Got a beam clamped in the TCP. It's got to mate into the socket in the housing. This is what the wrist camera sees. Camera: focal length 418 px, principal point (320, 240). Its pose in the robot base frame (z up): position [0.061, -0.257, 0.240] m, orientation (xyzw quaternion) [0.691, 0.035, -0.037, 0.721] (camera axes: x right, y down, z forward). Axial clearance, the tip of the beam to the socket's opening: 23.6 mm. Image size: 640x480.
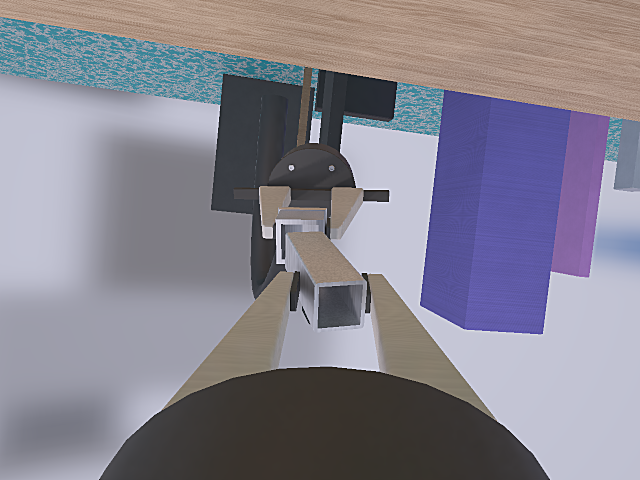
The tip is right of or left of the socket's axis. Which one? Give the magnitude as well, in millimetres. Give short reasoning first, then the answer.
Tip at (304, 250), socket at (299, 242)
Gap along the axis ≈ 23.6 mm
Pushed straight in, it lands at (307, 236)
Its miss has a component of 6.1 px right
Scale that way ≈ 1.75 px/mm
Offset = 6.1 / 1.75 = 3.5 mm
Answer: 3.5 mm right
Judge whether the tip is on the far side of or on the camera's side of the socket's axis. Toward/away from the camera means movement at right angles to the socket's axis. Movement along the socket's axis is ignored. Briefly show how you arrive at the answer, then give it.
Tip at (304, 250), socket at (299, 242)
Gap along the axis ≈ 23.6 mm
Pushed straight in, it lands at (307, 236)
Its miss has a component of 7.5 px towards the camera
Scale that way ≈ 1.66 px/mm
Offset = 7.5 / 1.66 = 4.5 mm
Answer: Camera's side
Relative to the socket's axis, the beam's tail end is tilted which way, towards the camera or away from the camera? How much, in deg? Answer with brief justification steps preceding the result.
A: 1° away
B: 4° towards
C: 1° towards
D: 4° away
Tip at (304, 250)
50 mm back along its center line: (329, 289)
If it were straight, that would be at (296, 292)
The difference has a component of 7.6 px towards the camera
At about 2.26 px/mm, that's 7.6 / 2.26 = 3.4 mm
Its tail end leans asin(3.4 / 50) = 4° that way, so its tip points away from the camera
Answer: B
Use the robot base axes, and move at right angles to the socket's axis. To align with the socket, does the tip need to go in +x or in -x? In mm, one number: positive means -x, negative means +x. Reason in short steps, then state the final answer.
Move right ≈ -3.5 mm, along [0.99, -0.03, 0.12]
Move away from the camera ≈ 4.5 mm, along [-0.13, -0.27, 0.95]
x: -3.5 × 0.99 + 4.5 × -0.13 = -4.0 mm
Answer: 4.0
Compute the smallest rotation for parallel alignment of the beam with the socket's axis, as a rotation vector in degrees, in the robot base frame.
[2, -4, 15]
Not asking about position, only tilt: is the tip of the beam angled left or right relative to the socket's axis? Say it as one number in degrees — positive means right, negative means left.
-15
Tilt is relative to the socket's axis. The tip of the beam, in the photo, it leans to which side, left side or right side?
left
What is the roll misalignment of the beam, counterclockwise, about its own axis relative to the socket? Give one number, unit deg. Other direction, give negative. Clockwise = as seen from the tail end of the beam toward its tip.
-2
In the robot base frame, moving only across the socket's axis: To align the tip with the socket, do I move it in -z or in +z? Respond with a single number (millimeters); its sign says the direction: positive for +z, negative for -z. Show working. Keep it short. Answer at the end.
Move right ≈ -3.5 mm, along [0.99, -0.03, 0.12]
Move away from the camera ≈ 4.5 mm, along [-0.13, -0.27, 0.95]
z: -3.5 × 0.12 + 4.5 × 0.95 = 3.9 mm
Answer: 3.9
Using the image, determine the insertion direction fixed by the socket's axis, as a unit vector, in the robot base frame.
[0.00, -0.96, -0.27]
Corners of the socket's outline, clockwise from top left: (280, 224), (318, 224), (318, 260), (281, 259)
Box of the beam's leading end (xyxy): [285, 231, 324, 269]
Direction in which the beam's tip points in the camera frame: [-0.24, -0.30, 0.93]
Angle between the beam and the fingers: 16°
